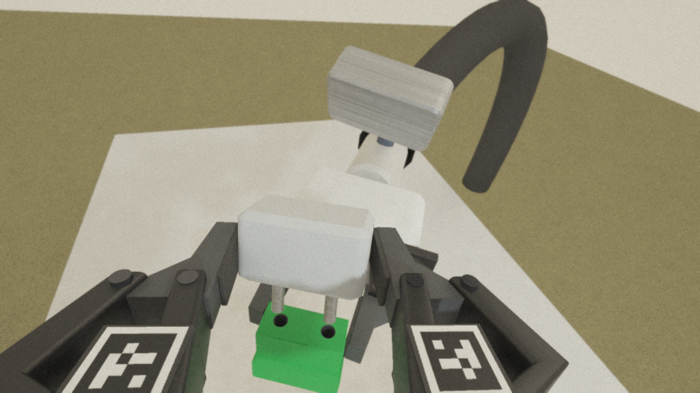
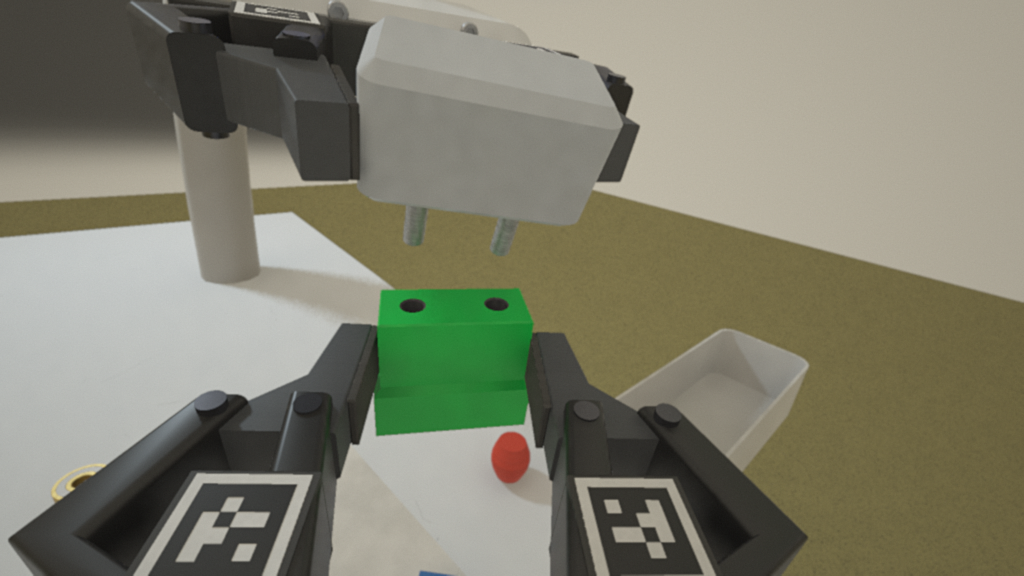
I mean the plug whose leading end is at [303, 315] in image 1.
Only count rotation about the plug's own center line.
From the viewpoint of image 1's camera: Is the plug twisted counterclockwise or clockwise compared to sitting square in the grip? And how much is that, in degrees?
16 degrees clockwise
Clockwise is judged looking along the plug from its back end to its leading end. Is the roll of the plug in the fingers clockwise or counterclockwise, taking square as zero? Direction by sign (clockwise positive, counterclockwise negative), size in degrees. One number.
16
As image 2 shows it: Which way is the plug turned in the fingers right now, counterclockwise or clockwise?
clockwise
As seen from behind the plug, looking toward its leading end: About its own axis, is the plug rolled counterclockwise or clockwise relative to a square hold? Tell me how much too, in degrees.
16 degrees clockwise
